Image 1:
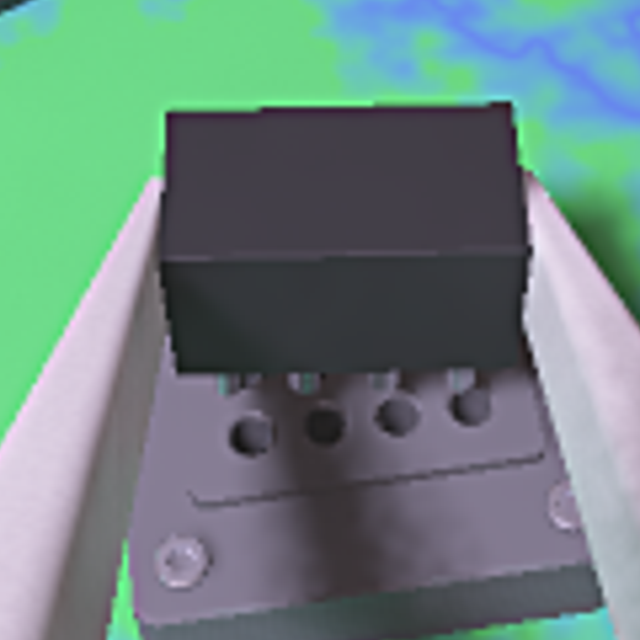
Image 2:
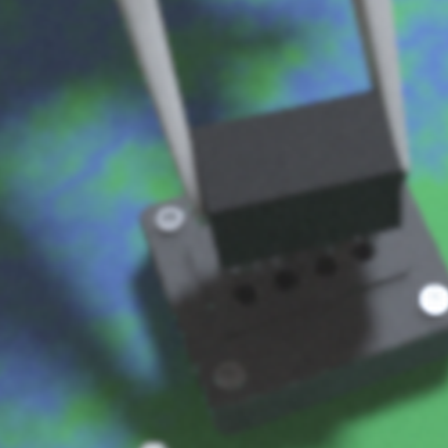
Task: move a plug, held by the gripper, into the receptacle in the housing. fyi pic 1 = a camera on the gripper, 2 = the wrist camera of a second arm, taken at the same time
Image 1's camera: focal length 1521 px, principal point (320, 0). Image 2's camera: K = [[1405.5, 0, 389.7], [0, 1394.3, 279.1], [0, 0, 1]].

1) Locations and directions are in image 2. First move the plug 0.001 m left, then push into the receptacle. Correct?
No. Twist the plug 7.1° counterclockwise, as seen from its top. Then make that move, and push it straight in.
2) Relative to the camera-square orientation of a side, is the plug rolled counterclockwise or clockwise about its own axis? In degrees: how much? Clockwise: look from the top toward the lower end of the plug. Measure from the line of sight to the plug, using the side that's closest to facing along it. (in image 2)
counterclockwise, 8.6°
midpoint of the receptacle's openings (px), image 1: (355, 385)
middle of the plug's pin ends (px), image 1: (343, 346)
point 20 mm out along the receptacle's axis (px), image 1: (355, 286)
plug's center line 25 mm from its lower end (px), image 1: (342, 208)
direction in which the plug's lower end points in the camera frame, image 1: [0.02, 0.68, 0.73]
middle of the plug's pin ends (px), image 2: (302, 233)
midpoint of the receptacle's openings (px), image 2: (297, 254)
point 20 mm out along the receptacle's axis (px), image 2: (292, 203)
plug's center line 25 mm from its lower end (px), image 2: (295, 164)
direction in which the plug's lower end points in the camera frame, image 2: [-0.01, 0.44, 0.90]
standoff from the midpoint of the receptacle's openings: 0.008 m
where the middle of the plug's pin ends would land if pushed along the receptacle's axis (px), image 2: (304, 253)
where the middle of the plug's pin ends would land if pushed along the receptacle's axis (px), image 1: (343, 385)
